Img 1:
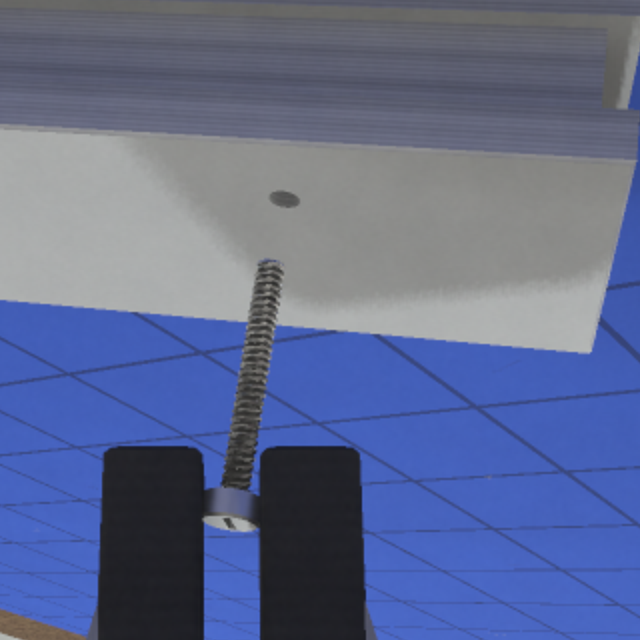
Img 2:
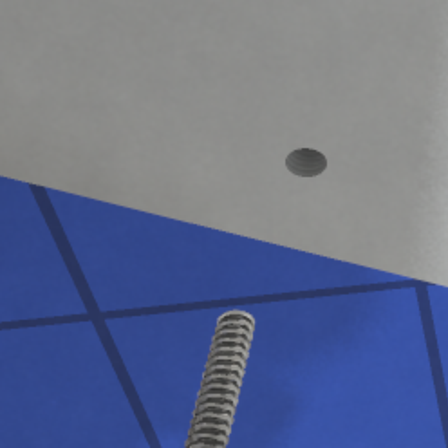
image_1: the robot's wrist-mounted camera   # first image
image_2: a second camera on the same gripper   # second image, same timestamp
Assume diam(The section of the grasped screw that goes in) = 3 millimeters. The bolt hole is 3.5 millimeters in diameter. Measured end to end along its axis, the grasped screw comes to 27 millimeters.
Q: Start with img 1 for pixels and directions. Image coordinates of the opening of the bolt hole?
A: x=284, y=199

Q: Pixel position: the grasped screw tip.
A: x=271, y=264

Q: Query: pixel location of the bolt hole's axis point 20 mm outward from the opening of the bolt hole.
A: x=253, y=367

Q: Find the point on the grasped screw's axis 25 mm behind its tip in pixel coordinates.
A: x=232, y=503

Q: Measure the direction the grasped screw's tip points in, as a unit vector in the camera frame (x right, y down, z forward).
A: [0.15, -0.92, 0.35]

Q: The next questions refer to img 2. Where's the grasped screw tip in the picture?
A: x=237, y=320

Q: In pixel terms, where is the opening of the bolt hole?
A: x=306, y=162

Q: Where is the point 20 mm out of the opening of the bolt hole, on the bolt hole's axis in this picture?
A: x=268, y=365

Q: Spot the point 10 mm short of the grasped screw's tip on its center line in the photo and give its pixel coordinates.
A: x=208, y=434

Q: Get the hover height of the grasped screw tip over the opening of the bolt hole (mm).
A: 11.6 mm

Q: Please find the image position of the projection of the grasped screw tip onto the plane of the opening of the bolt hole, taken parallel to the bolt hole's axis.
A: x=261, y=210

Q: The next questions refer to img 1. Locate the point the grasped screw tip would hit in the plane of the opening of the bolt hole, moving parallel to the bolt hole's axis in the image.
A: x=289, y=165

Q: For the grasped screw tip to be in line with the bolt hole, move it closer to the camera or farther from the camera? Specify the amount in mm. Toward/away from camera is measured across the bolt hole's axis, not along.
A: farther, 7.2 mm

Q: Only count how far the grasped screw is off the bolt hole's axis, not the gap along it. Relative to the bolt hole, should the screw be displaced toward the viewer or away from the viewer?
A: Away from the viewer
